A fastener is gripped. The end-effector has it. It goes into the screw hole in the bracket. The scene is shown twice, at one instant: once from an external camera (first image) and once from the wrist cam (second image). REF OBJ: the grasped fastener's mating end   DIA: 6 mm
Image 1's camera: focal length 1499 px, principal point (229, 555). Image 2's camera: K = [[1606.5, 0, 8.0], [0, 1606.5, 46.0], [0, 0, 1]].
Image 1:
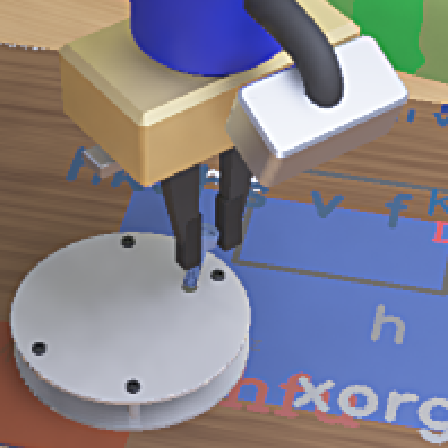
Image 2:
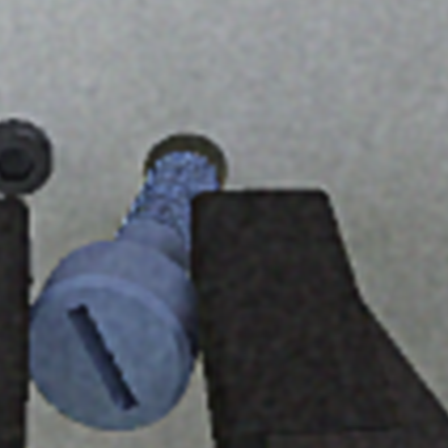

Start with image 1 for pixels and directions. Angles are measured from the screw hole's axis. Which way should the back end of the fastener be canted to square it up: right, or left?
It should be canted left.
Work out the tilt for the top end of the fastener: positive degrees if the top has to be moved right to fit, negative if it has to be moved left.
-14°
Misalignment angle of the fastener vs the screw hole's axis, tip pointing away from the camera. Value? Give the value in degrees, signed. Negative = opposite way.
-4
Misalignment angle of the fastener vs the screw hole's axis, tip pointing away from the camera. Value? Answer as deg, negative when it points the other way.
-4
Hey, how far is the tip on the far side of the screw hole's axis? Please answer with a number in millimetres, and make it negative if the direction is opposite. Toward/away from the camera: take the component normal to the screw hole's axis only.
0.1
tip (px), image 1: (189, 282)
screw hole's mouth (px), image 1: (189, 287)
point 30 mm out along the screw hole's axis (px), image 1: (189, 234)
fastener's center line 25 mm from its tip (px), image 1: (204, 238)
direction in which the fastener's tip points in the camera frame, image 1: [-0.26, 0.63, 0.73]
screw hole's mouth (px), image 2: (185, 171)
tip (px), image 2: (184, 184)
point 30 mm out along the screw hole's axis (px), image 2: (216, 382)
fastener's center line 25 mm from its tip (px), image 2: (117, 327)
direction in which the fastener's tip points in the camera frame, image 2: [0.28, -0.31, 0.91]
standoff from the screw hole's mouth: 2.3 mm
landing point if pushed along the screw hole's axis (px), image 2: (182, 171)
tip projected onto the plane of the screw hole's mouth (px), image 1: (189, 286)
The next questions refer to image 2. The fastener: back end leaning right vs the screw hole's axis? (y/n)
no
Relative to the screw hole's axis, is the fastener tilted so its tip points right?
yes
